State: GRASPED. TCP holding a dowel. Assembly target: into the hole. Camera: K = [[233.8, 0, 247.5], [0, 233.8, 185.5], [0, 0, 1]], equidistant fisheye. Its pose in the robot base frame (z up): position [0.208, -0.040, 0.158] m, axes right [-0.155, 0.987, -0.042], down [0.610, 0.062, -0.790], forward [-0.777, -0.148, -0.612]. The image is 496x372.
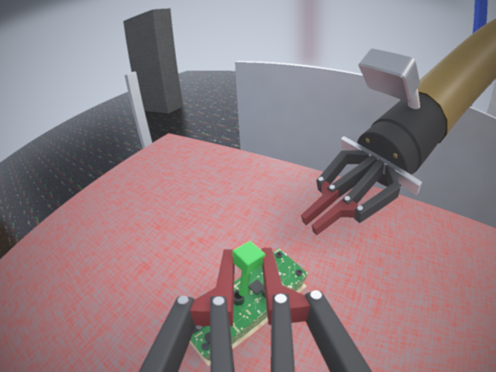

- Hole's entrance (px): (238, 295)
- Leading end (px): (243, 292)
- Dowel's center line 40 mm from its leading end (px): (248, 253)
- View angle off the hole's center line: 22°
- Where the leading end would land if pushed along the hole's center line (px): (243, 299)
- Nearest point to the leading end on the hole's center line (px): (237, 288)

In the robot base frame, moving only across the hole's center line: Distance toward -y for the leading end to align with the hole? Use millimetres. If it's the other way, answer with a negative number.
3.8

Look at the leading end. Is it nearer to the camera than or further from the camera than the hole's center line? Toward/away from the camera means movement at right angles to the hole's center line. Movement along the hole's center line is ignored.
Nearer

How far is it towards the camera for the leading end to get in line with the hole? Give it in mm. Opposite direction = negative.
-3.1

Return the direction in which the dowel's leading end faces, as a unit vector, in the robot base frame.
[0.10, -0.12, -0.99]

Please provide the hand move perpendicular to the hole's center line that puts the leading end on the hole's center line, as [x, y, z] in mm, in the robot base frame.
[-2.4, -3.8, 0.4]

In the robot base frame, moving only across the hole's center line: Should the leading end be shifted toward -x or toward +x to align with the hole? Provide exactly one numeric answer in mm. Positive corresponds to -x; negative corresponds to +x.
2.4

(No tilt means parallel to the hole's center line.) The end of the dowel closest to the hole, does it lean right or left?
It leans left.

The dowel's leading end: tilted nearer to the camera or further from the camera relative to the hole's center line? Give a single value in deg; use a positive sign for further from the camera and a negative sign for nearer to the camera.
-8

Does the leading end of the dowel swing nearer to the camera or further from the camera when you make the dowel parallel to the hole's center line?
Further

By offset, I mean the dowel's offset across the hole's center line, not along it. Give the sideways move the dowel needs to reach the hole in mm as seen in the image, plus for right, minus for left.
-3.2 mm
